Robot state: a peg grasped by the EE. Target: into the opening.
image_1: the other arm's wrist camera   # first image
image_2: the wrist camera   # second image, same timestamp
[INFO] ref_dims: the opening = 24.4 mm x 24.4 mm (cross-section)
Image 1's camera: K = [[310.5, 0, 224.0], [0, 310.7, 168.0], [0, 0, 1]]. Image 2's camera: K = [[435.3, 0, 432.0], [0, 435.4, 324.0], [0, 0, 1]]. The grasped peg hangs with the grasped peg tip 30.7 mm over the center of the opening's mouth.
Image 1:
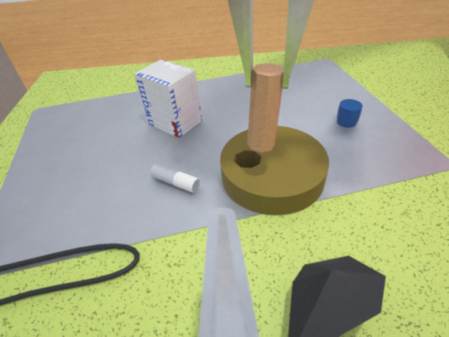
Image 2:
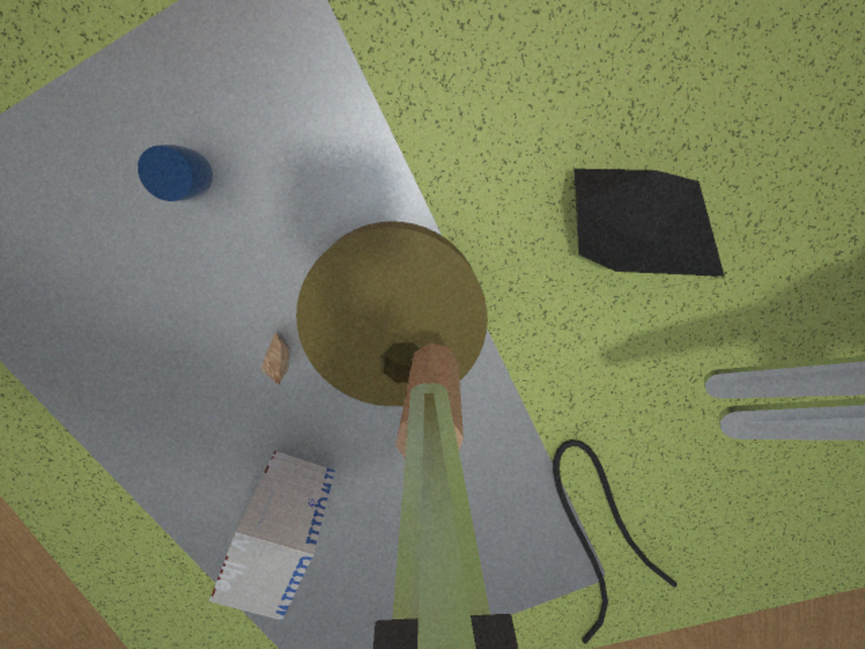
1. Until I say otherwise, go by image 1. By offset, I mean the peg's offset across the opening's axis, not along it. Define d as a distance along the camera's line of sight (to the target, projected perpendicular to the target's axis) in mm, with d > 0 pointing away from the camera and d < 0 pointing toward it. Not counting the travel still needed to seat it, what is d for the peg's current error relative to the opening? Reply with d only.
-17

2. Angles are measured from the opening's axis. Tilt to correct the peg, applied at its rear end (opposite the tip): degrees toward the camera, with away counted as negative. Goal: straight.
3°

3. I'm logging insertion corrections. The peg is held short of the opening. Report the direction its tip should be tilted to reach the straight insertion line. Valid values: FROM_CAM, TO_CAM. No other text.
FROM_CAM

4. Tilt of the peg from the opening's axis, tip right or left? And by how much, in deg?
Left, 4°

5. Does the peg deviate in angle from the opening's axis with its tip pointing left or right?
Left
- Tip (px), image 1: [260, 144]
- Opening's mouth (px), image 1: [247, 158]
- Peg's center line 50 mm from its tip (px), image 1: [266, 88]
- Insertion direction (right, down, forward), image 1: [0.06, 0.73, 0.68]
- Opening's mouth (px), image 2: [404, 364]
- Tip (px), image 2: [434, 365]
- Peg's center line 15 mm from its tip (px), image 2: [433, 378]
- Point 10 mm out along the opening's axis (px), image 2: [404, 372]
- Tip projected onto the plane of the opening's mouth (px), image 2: [432, 340]
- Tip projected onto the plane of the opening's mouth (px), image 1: [260, 170]

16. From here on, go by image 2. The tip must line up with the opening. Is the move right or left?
Left

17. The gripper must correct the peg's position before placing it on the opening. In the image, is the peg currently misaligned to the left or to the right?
To the right
